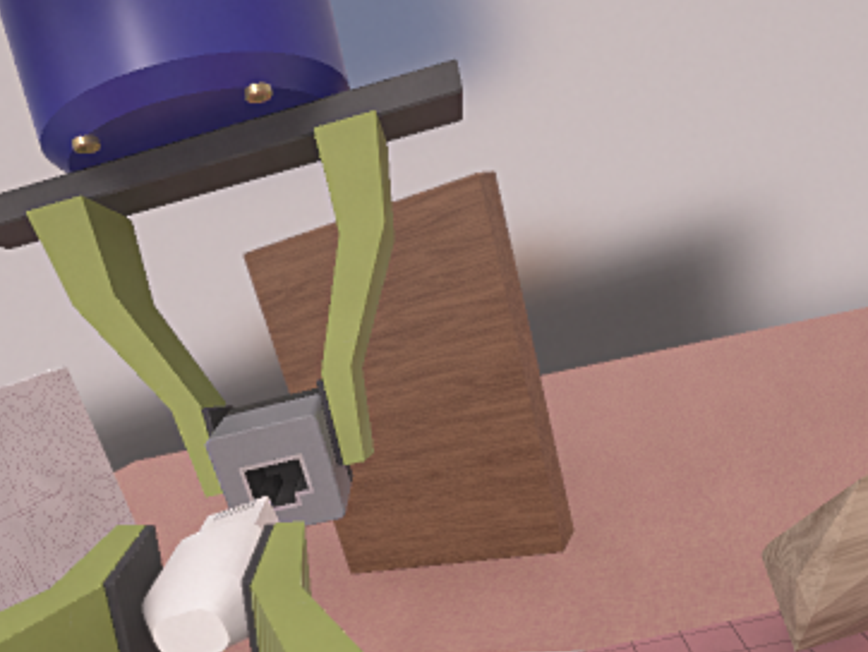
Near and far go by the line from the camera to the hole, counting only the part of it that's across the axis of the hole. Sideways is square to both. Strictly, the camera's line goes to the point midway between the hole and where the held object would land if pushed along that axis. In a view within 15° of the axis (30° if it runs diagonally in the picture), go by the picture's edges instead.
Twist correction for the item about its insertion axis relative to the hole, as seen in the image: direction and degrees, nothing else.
clockwise 6°

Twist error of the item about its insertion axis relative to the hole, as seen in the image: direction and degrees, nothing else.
counterclockwise 6°

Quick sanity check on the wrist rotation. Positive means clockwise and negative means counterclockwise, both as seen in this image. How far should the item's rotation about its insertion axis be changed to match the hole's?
6°

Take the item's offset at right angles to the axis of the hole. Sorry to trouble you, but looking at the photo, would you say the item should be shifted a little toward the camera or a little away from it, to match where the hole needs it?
away

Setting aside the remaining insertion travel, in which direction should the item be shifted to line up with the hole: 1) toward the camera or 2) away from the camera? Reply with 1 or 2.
2

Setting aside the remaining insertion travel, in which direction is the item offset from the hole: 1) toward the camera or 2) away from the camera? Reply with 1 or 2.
1

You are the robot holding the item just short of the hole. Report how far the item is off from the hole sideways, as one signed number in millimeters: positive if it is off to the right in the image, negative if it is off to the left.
-2.1 mm
